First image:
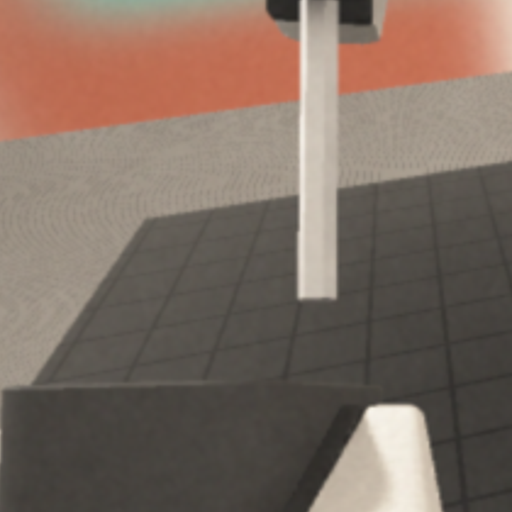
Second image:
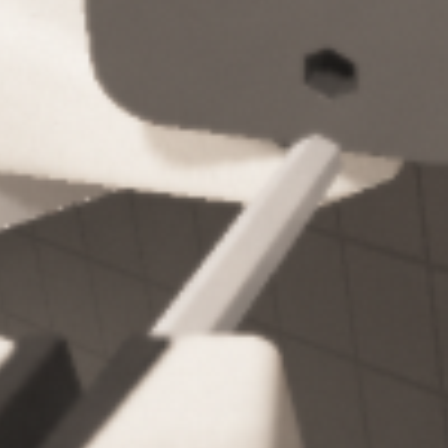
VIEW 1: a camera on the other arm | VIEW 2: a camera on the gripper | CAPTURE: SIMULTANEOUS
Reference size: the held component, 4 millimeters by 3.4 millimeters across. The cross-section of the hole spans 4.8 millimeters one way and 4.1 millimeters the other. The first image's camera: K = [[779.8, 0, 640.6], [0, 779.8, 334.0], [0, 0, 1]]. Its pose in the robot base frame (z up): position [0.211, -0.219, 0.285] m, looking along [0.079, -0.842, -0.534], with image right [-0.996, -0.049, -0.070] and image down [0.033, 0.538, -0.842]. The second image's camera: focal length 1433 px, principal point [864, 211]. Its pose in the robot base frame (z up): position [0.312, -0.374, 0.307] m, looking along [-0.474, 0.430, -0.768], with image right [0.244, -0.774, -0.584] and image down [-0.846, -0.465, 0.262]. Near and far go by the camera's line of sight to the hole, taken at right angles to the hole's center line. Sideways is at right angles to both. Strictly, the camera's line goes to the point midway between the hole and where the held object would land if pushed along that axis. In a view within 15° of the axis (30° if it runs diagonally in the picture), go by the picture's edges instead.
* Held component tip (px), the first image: [317, 301]
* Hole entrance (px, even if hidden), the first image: [285, 385]
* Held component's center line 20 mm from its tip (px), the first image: [318, 123]
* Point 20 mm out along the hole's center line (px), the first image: [287, 199]
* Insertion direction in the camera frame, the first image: [0.03, 1.00, -0.08]
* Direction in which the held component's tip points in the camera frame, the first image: [0.03, 1.00, -0.08]
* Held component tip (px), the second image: [319, 155]
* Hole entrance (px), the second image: [329, 75]
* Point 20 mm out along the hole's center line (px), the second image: [237, 191]
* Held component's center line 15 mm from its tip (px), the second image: [247, 255]
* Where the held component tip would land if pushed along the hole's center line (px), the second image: [355, 105]
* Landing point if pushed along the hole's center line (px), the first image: [316, 385]

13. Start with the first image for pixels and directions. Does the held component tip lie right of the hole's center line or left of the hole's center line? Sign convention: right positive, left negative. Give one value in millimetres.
3

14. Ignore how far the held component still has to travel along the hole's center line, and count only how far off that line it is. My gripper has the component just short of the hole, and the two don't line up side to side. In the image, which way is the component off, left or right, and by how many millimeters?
Right, 3 mm

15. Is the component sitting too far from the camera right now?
Yes

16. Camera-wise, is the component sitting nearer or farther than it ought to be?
farther

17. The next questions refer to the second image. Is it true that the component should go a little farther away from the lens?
No

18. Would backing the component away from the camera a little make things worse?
Yes
